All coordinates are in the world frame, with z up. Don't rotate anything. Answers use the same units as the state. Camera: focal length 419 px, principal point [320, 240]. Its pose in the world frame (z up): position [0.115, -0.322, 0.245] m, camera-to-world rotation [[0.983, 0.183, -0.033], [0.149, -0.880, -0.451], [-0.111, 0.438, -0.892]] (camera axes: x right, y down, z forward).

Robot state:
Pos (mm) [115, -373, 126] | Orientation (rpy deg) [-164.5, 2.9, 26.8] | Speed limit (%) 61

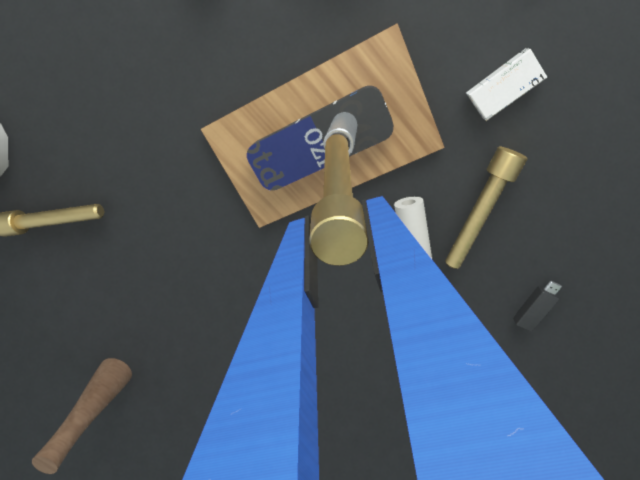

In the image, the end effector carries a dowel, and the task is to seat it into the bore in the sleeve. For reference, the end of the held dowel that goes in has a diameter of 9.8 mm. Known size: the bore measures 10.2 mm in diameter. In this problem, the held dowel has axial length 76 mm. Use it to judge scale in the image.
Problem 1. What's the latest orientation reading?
[-164.5, 2.9, 26.8]
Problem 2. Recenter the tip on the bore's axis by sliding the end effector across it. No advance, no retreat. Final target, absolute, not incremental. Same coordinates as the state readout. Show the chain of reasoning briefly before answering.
Now at [115, -373, 126]
Move by [1, -1, 0]
x: 115 + 1 = 116
y: -373 - 1 = -374
z: 126 + 0 = 126
Final answer: [116, -374, 126]
